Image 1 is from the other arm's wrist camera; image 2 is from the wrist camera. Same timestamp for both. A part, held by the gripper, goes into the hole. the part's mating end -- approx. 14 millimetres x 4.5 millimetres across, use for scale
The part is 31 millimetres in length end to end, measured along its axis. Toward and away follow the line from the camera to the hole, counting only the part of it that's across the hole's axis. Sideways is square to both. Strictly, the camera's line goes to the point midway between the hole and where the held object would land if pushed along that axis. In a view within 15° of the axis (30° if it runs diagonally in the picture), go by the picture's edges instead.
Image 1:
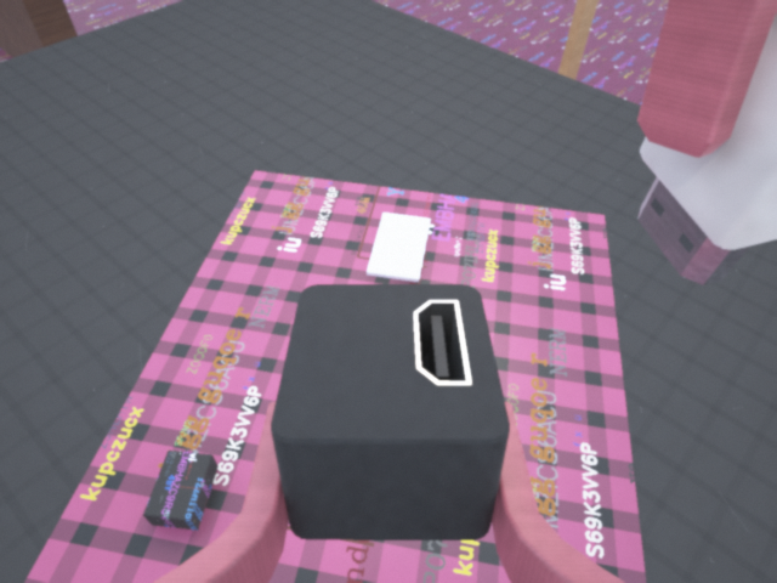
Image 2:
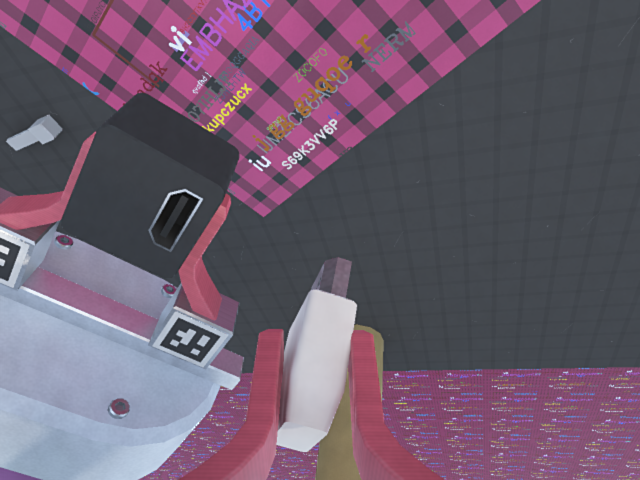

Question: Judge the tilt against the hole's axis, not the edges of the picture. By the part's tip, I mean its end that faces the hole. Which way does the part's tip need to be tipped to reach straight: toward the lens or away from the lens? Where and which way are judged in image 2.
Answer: Away from the lens, by 17°.
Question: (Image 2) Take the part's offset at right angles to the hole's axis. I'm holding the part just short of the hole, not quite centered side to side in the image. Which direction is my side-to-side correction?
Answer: Leftward.
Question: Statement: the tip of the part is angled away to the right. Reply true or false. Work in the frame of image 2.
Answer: true
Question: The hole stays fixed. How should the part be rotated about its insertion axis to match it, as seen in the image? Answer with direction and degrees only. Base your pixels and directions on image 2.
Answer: clockwise 17 degrees
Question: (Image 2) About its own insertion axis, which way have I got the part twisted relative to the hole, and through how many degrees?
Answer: Counterclockwise, through 17 degrees.
